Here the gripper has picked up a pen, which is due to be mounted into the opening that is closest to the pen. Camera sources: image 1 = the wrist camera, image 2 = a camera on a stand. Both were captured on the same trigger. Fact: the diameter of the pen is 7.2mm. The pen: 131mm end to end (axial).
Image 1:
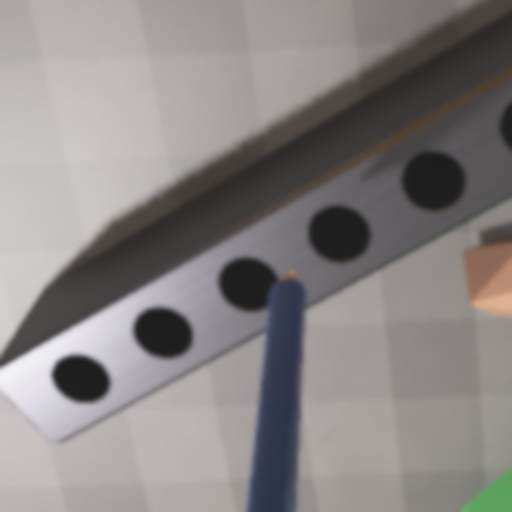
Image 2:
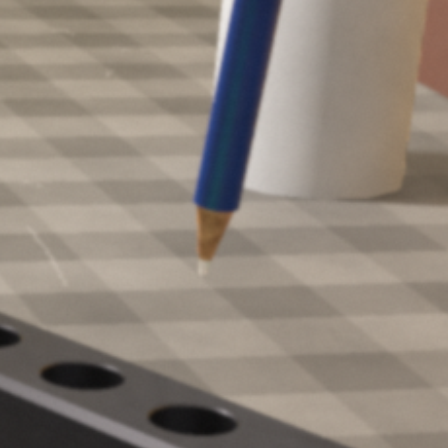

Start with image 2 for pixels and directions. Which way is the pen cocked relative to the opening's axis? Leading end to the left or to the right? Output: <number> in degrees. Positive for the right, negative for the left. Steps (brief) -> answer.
Leading end at (201, 276)
30 mm back along its center line: (239, 91)
If it were straight, that would be at (221, 85)
The difference has a component of 18.4 px to the right
At about 6.71 px/mm, that's 18.4 / 6.71 = 2.7 mm
Its rear end leans asin(2.7 / 30) = 5° that way, so its leading end points to the left
Final answer: -5
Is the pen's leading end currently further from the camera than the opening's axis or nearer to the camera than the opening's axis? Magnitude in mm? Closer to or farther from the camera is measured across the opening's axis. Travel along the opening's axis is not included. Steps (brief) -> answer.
Image 2: leading end at (201, 276), opening at (193, 419)
Image 1: leading end at (290, 270), opening at (339, 234)
Let g be the gap along the axis, d the offset away from image 2's camera, and s the offset to the right in image 2
s ≈ -1.0 mm
In image 2 it looks 22.3 mm out along the axis: 0.94 g + 0.34 d = 22.3
In image 1 it looks -8.0 mm across the axis (right is positive): -1.0 d + 0.06 s = -8.0
Solving: g = 20.9 mm, d = 7.9 mm
Final answer: 7.9 mm further
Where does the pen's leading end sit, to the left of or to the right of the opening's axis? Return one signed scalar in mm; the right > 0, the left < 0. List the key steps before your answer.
Leading end at (201, 276), opening at (193, 419)
Gap along the axis ≈ 20.9 mm
Pushed straight in, it lands at (188, 402)
Its miss has a component of 6.3 px to the left
Scale that way ≈ 6.37 px/mm
Offset = 6.3 / 6.37 = 1.0 mm
Final answer: -1.0
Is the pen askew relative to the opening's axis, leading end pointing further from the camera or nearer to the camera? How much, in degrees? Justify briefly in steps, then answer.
If it were straight, the pen would be seen about 73° from end-on
It's seen about 69° from end-on
Its rear end leans 73 - 69 = 4° nearer to the camera, so its leading end points further from the camera
Final answer: 4° further
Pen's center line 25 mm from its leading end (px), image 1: (286, 322)
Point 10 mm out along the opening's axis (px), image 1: (334, 254)
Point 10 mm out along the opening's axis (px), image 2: (199, 359)
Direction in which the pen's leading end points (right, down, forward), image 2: [-0.11, 0.86, 0.50]
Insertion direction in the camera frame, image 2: [-0.04, 0.91, 0.42]
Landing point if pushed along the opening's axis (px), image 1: (303, 228)
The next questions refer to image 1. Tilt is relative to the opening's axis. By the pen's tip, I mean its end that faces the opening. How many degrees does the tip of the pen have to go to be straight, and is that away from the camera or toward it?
5°, toward the camera
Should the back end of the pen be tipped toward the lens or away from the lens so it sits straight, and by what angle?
Away from the lens, 5°
